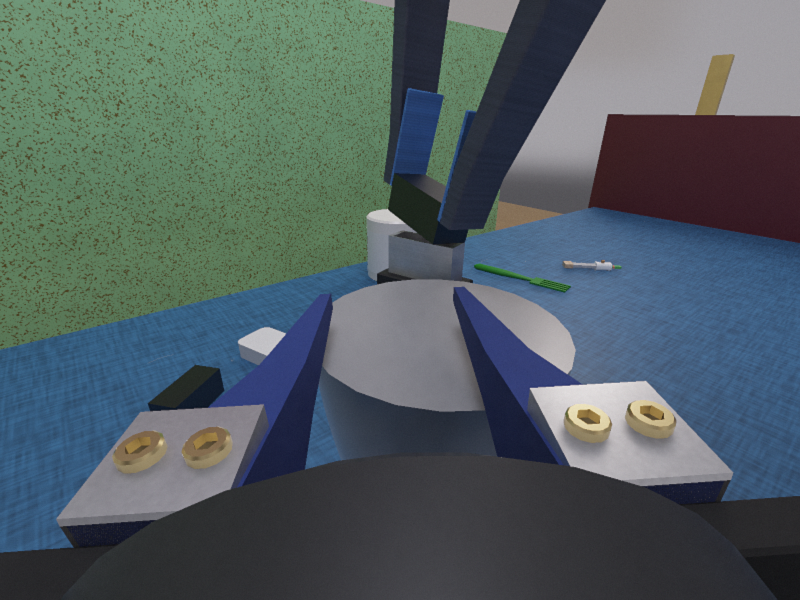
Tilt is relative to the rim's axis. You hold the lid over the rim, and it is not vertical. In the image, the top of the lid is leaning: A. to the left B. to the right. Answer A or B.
B

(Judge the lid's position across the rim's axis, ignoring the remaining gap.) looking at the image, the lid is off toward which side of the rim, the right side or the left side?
the left side

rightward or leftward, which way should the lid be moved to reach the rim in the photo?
rightward

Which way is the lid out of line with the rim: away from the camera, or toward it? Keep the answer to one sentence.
It is out of line away from the camera.

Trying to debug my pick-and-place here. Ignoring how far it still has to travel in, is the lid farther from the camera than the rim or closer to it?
Farther

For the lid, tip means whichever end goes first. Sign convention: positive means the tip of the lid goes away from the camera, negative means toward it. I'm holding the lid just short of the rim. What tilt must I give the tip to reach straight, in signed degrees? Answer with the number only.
-6

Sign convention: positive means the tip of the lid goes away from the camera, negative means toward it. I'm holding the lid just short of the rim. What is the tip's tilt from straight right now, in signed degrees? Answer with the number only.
6

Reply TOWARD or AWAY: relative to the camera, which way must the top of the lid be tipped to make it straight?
AWAY

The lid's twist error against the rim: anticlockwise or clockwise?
The twist error is clockwise.

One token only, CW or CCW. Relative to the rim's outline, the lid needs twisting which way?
CCW
